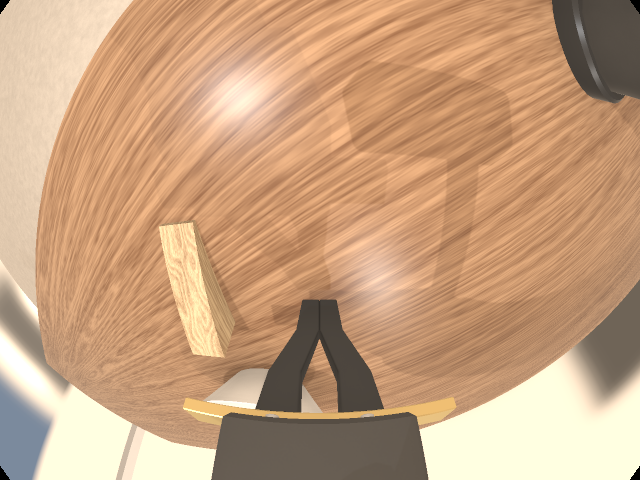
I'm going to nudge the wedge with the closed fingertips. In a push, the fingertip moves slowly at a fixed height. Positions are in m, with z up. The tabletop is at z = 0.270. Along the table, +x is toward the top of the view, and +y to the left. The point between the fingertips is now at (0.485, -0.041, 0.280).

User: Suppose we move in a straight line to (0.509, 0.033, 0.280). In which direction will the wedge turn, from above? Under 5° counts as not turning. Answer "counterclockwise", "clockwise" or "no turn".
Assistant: counterclockwise

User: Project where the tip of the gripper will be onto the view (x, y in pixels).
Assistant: (192, 272)

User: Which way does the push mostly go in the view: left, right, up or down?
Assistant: left

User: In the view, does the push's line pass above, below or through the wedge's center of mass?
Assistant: Above it
